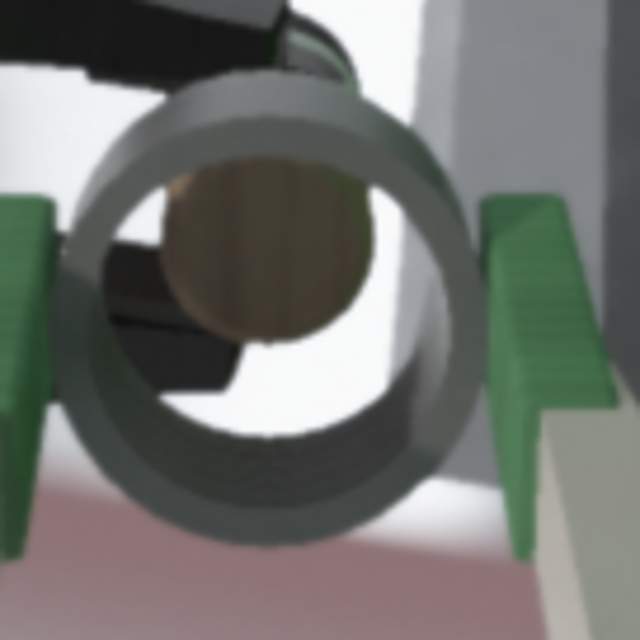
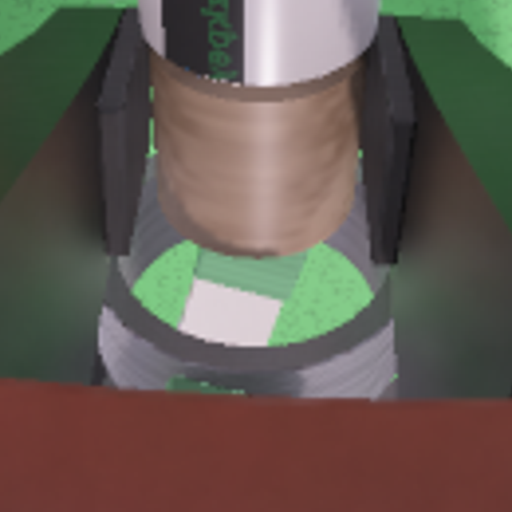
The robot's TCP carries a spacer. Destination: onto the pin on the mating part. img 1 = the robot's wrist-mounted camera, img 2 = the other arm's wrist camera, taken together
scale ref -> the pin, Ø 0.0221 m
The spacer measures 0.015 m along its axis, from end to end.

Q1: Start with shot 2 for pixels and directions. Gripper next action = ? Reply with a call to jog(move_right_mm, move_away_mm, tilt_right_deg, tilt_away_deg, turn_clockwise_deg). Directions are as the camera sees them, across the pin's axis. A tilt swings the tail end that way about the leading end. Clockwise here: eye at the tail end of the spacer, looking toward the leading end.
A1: jog(0.0, 0.0, 0, 0, 0)
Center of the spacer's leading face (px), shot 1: (268, 271)
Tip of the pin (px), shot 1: (268, 247)
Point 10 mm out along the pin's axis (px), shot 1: (268, 285)
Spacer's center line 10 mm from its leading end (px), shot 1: (268, 311)
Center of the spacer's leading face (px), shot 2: (254, 237)
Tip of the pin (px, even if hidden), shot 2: (255, 199)
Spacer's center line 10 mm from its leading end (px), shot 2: (253, 292)
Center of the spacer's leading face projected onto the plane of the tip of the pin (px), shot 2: (255, 199)
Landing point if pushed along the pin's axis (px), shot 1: (268, 247)
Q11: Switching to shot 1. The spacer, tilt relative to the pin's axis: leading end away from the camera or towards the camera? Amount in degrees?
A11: 0°
